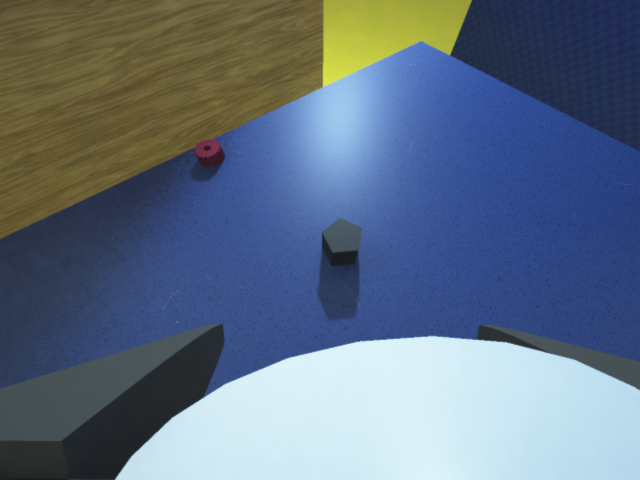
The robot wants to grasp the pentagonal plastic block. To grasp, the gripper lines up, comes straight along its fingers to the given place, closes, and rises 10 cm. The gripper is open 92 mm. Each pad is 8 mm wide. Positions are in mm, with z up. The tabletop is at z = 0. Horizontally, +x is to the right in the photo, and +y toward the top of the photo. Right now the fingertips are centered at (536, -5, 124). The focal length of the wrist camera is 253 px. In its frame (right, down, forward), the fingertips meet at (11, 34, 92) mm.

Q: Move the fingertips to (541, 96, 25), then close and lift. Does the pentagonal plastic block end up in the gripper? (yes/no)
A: yes
